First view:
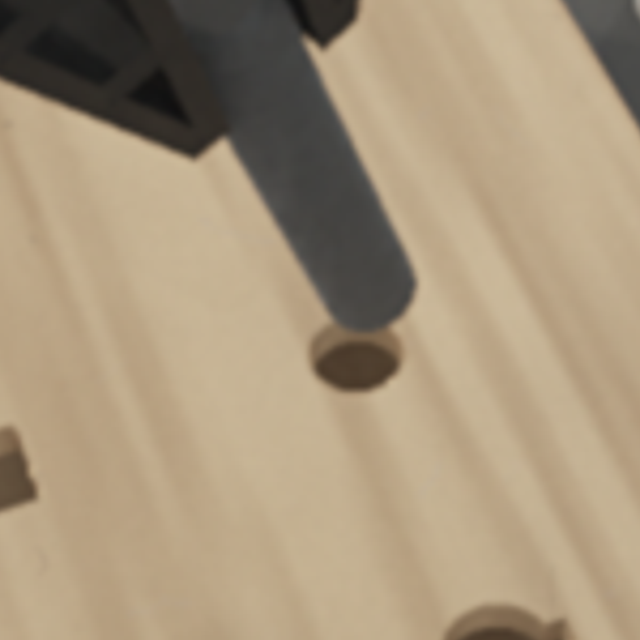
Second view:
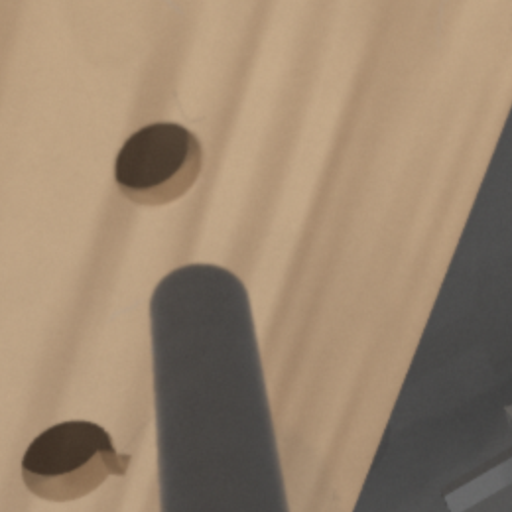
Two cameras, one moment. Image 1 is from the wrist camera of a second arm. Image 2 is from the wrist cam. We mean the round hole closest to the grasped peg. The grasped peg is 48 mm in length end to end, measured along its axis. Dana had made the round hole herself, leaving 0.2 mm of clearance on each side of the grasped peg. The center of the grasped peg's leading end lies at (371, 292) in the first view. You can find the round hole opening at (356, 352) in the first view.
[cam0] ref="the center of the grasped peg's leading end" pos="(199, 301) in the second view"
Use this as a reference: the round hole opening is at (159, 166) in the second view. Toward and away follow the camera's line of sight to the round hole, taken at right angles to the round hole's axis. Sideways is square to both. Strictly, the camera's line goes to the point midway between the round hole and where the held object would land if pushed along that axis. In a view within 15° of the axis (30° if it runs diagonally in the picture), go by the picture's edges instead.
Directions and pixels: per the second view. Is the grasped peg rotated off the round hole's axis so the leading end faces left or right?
right
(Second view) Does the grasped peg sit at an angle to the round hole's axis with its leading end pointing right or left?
right
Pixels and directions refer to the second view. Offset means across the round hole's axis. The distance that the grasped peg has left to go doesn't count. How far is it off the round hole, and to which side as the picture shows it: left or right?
4 mm to the left
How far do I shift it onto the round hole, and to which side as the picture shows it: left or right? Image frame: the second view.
4 mm to the right
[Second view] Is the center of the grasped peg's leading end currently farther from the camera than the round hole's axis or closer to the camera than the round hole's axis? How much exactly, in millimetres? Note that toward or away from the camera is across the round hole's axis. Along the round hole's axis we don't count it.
farther, 3 mm
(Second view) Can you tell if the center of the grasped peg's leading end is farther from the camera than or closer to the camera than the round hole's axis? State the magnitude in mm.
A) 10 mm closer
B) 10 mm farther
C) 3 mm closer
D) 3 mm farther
D
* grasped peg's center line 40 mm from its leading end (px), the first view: (243, 51)
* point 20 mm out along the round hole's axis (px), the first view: (351, 221)
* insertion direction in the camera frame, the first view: [0.03, 0.56, 0.83]
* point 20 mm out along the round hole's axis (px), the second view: (234, 266)
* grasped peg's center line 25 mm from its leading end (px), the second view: (222, 498)
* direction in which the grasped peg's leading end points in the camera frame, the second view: [0.01, -0.39, 0.92]
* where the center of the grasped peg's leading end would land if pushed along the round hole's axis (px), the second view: (142, 215)
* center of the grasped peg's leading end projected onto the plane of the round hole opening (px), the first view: (374, 397)
